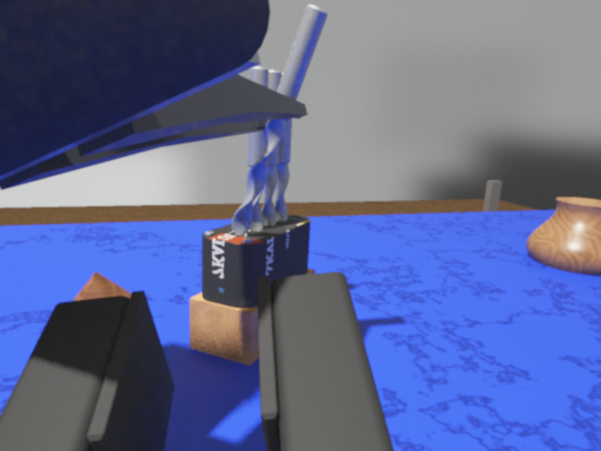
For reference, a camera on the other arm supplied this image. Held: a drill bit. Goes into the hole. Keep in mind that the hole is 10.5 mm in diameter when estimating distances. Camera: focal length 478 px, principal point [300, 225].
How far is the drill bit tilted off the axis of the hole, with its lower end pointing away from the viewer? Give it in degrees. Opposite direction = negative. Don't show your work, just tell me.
12
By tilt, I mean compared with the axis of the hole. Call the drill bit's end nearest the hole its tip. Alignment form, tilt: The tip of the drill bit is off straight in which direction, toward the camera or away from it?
The tip is off straight by 12° away from the camera.
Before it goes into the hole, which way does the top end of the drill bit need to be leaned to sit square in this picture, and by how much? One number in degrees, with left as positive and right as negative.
17°
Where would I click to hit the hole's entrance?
[239, 234]
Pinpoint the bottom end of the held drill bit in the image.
[237, 231]
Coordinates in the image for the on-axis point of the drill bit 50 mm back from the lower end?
[271, 138]
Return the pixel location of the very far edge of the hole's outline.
[239, 231]
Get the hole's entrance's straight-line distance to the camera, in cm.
24.1 cm
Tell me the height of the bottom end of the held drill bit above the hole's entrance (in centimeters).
0.17 cm
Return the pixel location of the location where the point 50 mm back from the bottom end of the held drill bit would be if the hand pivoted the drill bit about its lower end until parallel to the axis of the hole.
[240, 129]
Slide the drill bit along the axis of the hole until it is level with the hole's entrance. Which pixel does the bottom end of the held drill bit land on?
[237, 235]
